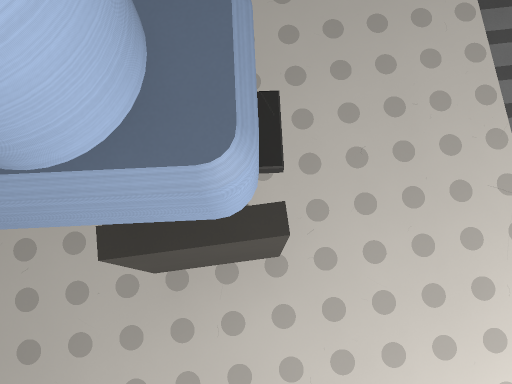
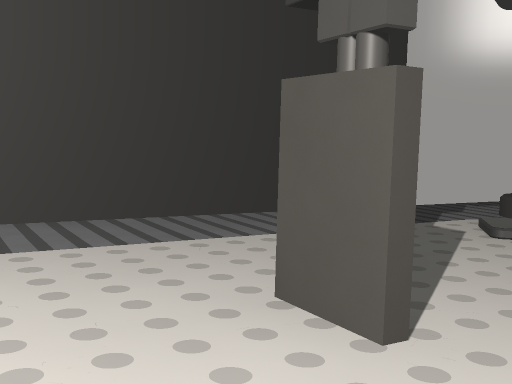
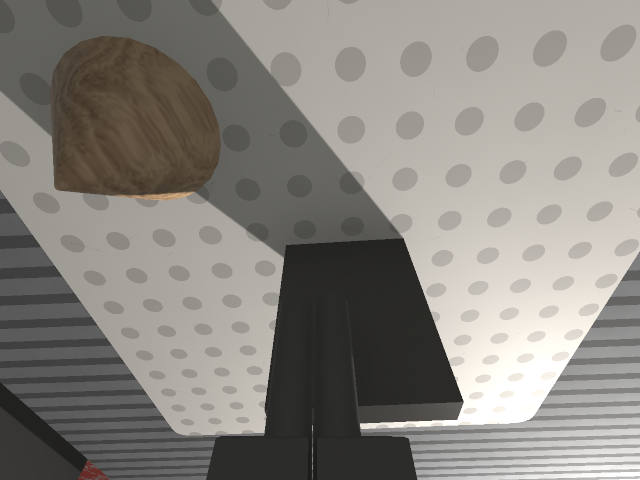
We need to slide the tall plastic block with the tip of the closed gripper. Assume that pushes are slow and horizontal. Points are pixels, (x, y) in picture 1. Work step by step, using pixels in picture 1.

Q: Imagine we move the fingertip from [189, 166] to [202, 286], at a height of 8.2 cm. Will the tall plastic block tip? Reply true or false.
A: Center of mass: [206, 244]
The push is 8.2 cm up, and the edge of the base is 0.6 cm past the center of mass.
Tipping takes table friction over about 0.1, and most tables have more.
Answer: true
